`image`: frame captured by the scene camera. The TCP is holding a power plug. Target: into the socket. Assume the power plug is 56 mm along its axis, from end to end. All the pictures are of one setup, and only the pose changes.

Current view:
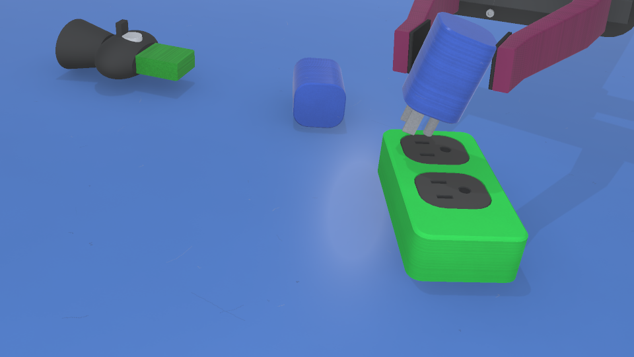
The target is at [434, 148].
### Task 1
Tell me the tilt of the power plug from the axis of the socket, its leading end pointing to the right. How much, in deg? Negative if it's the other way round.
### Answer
-16

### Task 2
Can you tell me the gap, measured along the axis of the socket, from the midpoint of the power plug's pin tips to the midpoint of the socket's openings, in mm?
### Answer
11.0 mm

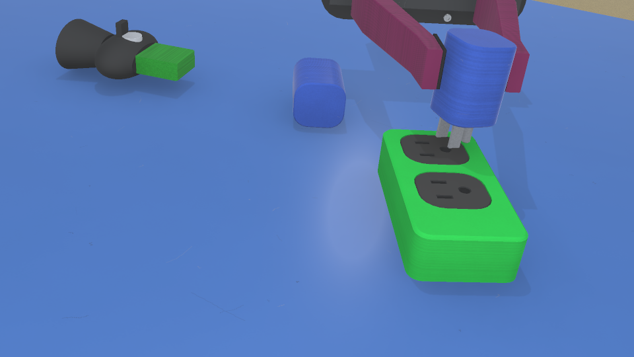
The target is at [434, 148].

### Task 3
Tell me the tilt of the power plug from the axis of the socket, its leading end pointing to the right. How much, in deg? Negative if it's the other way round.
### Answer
-2

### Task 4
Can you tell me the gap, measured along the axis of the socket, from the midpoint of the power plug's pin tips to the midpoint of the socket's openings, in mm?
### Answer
0.6 mm

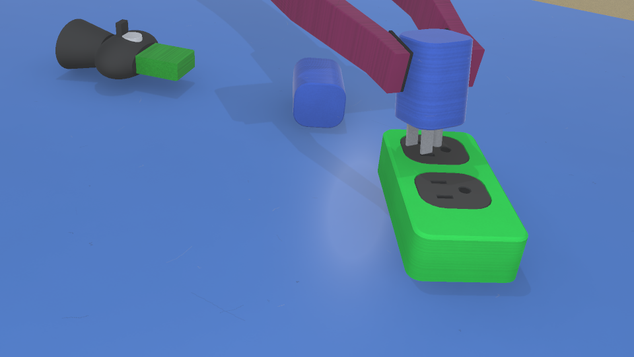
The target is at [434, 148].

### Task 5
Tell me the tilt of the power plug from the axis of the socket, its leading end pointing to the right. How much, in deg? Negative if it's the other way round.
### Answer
6

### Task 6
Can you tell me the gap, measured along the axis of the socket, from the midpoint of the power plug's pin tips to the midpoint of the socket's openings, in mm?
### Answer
3.5 mm

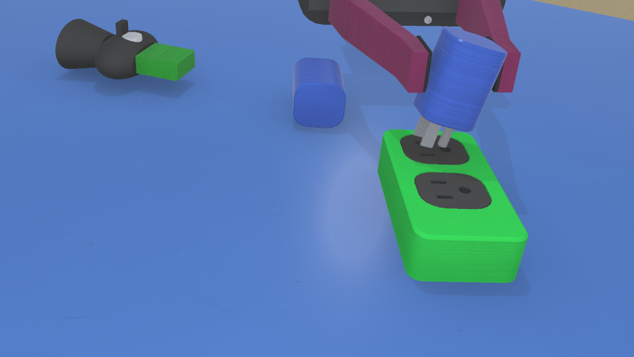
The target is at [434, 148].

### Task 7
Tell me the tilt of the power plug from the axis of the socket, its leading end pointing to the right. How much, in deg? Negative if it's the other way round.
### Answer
-11

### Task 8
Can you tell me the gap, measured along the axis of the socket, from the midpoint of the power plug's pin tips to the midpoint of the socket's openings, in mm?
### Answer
3.1 mm

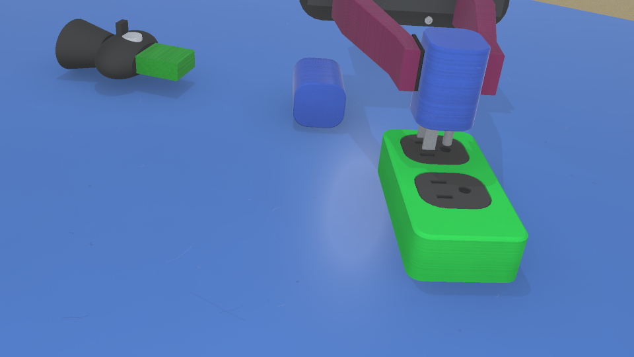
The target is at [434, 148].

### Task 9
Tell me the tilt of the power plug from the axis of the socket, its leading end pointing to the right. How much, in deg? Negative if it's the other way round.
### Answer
0

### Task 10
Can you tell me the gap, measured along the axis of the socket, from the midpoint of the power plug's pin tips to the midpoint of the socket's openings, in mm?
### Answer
2.9 mm

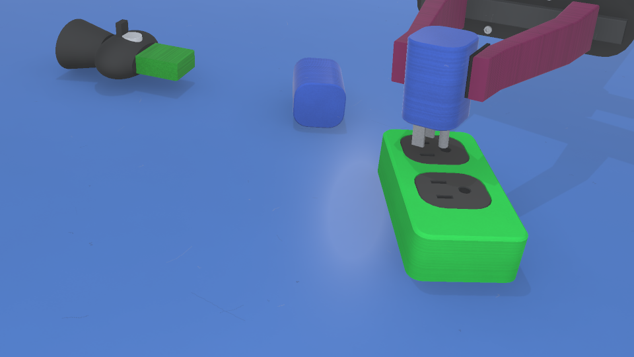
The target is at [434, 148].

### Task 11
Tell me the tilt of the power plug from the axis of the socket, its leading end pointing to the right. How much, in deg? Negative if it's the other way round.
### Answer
4

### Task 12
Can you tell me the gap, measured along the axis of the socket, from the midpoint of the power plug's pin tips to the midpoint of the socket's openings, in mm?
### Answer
3.3 mm

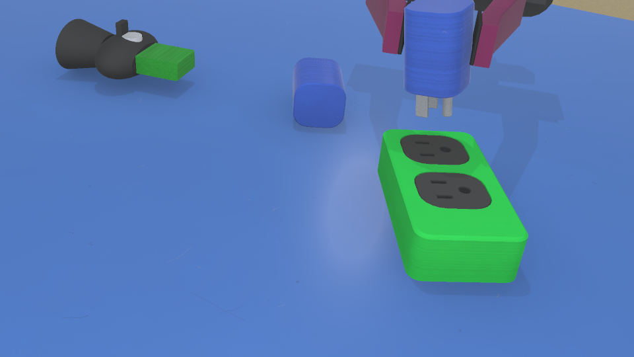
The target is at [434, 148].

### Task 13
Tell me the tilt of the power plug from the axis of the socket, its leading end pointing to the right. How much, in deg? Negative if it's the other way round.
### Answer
8

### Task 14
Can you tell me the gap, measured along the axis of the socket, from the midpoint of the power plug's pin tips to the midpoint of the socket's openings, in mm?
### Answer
15.3 mm

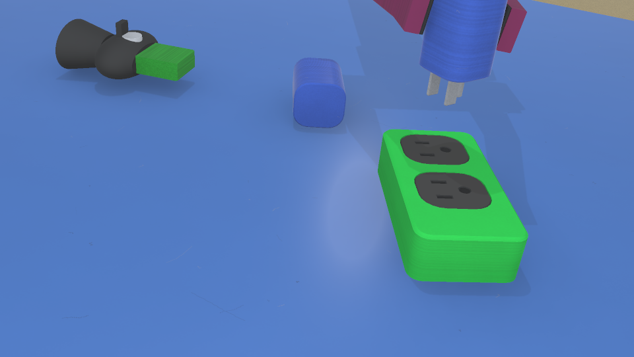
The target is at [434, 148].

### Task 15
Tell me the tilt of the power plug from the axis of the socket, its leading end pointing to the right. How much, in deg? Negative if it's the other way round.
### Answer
0

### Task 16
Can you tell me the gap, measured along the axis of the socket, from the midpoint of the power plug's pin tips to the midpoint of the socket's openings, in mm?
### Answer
27.2 mm
